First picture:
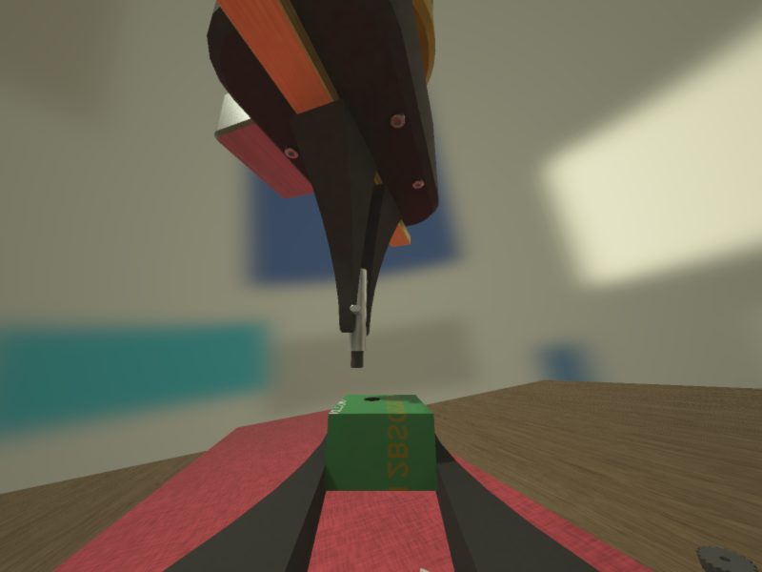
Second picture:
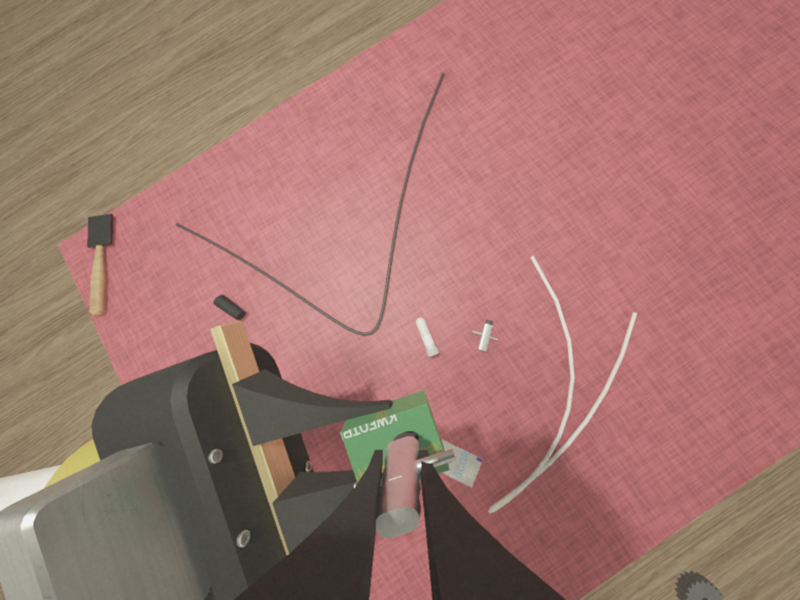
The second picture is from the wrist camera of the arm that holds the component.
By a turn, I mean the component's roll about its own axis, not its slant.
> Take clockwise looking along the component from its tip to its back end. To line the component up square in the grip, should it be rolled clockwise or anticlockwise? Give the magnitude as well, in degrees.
20° anticlockwise
